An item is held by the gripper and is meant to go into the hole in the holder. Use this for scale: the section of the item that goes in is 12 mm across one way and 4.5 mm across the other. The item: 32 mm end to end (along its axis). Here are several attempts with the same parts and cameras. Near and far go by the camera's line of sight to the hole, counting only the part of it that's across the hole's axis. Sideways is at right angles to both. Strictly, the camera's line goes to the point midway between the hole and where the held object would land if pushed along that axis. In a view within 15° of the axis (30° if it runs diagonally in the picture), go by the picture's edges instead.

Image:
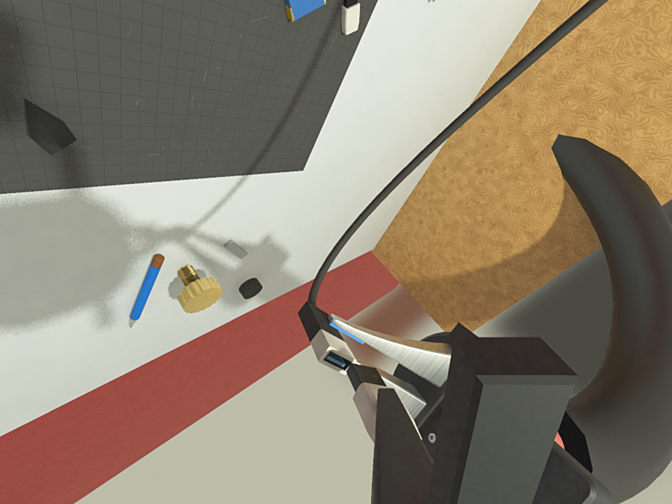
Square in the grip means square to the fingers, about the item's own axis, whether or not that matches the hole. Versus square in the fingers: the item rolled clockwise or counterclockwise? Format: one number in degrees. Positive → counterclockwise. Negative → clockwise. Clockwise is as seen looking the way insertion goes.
-27

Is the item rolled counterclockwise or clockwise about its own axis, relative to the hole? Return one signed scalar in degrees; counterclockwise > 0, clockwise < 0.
14
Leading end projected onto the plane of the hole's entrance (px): (351, 353)
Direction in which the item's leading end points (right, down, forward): [-0.29, -0.35, 0.89]

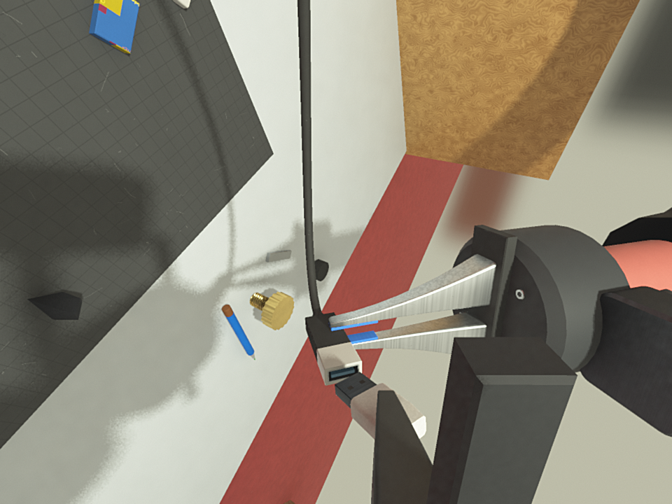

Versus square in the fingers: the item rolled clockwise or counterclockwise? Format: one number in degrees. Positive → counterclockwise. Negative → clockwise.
0

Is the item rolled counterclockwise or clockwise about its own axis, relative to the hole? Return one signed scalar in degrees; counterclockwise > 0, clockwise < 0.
0

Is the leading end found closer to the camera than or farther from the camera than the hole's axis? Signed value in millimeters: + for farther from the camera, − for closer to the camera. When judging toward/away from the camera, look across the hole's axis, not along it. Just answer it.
0
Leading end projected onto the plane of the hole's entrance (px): (343, 373)
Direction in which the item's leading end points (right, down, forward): [-0.54, -0.14, 0.83]

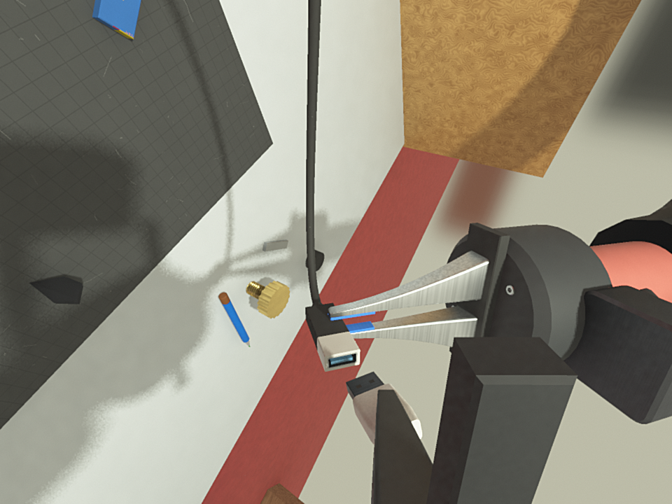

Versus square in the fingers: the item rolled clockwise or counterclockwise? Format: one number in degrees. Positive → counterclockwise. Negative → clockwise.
8

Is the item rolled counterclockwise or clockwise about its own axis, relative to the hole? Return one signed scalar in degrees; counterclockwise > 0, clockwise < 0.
8

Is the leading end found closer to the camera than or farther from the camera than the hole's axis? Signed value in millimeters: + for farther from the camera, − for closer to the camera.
2
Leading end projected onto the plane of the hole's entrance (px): (350, 360)
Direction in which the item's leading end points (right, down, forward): [-0.29, -0.11, 0.95]

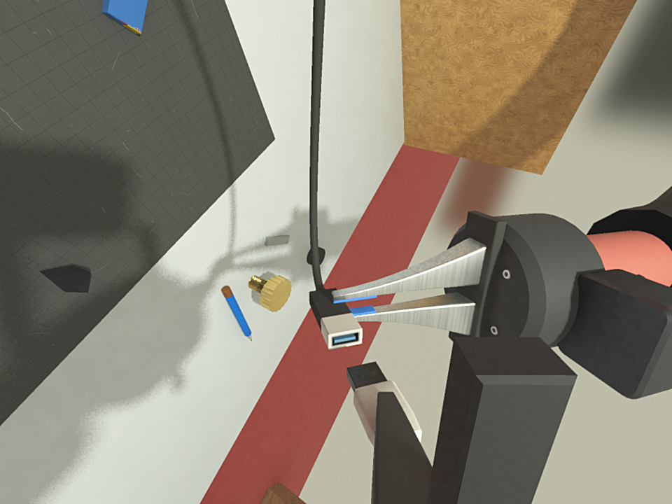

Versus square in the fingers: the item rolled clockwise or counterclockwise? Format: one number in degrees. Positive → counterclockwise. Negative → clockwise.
0

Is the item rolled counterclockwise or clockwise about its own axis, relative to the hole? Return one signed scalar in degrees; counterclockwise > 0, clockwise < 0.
0

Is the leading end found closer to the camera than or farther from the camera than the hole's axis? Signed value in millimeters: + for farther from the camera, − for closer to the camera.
0
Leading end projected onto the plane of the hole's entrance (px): (345, 339)
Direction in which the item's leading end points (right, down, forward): [-0.29, -0.35, 0.89]

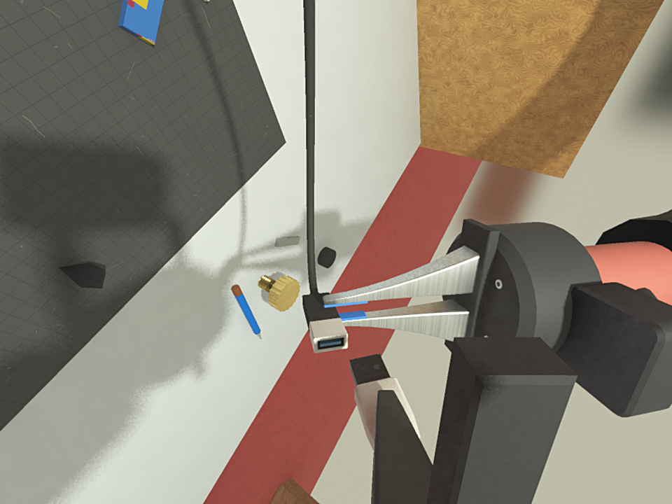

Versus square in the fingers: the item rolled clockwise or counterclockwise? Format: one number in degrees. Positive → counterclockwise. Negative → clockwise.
4

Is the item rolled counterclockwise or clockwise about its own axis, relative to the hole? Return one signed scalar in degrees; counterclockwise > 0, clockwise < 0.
4

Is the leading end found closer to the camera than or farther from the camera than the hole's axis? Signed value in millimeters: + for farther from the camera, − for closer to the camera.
-5
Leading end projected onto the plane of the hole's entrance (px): (348, 325)
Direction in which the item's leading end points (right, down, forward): [-0.23, -0.50, 0.84]

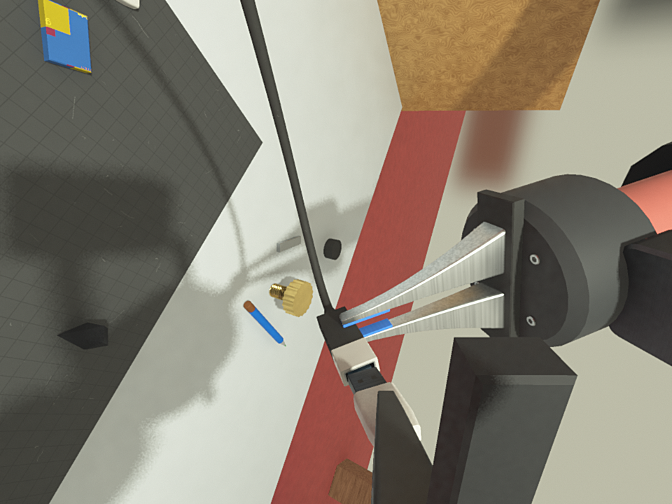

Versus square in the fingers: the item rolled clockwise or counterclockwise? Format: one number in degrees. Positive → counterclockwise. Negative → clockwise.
5

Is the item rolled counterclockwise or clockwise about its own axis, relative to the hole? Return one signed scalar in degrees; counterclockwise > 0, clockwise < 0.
-8

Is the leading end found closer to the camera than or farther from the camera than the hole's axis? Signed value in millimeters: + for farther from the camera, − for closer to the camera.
0
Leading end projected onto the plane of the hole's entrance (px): (360, 371)
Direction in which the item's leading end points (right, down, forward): [-0.26, -0.22, 0.94]

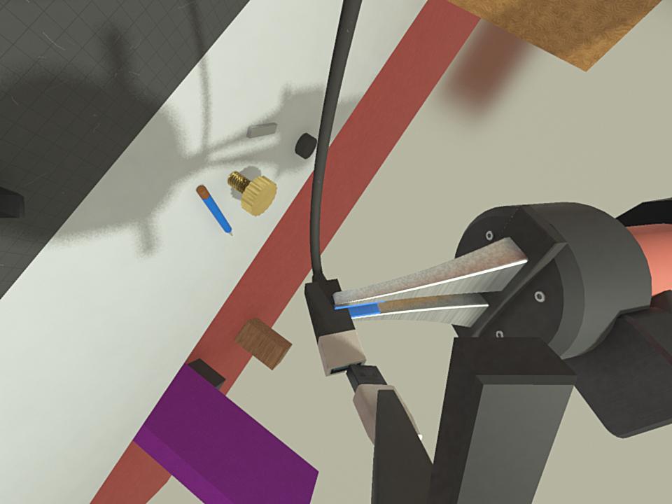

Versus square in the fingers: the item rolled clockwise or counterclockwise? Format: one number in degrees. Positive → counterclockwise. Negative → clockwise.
-18

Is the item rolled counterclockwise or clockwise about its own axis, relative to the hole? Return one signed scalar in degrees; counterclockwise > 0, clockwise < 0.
-18

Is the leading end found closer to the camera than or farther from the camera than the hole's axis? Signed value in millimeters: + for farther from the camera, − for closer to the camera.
1
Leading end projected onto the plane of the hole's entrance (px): (359, 364)
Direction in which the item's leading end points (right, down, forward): [-0.29, -0.35, 0.89]
